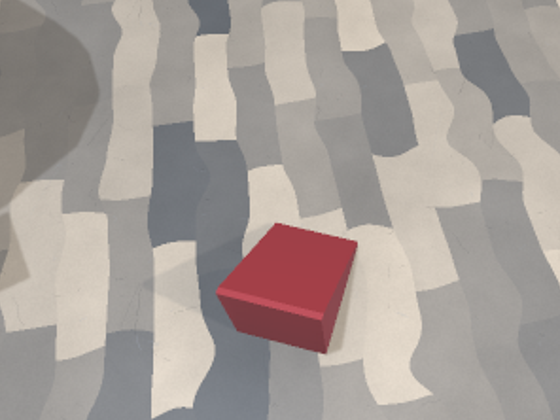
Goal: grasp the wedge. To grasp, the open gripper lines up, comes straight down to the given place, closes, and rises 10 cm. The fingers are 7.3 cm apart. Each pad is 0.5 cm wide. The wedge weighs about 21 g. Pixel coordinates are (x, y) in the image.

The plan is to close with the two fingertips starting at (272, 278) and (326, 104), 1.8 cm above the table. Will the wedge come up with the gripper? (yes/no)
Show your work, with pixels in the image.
Way in: a finger hits the wedge at (253, 283).
Answer: no
